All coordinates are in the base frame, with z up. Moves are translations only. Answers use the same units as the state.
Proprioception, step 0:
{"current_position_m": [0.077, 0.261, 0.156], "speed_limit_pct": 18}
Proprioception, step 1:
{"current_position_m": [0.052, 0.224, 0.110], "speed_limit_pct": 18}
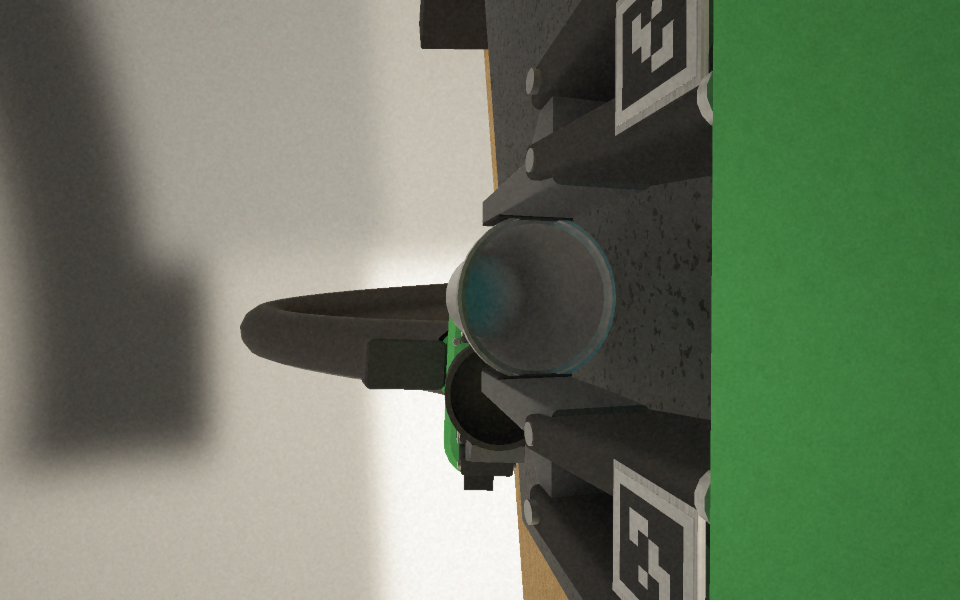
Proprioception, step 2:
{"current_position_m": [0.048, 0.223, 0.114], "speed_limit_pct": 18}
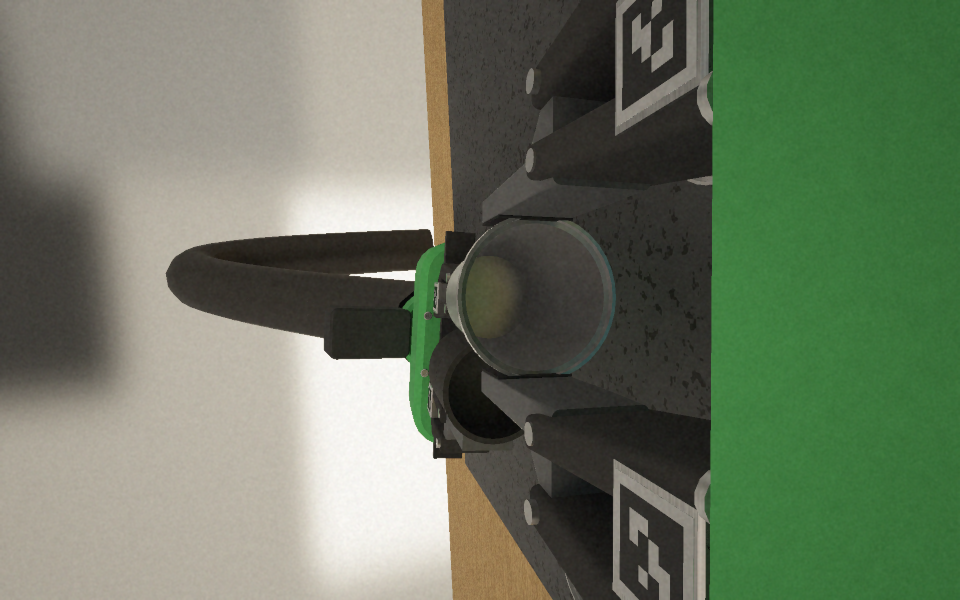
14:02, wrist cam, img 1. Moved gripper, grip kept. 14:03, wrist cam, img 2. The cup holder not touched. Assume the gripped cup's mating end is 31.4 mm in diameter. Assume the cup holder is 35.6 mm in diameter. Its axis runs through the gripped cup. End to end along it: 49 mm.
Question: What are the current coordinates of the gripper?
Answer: [0.048, 0.223, 0.114]

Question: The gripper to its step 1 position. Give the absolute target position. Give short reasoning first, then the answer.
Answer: Now at [0.048, 0.223, 0.114]
Move by [0.004, 0.001, -0.004]
x: 0.048 + 0.004 = 0.052
y: 0.223 + 0.001 = 0.224
z: 0.114 - 0.004 = 0.110
Answer: [0.052, 0.224, 0.110]
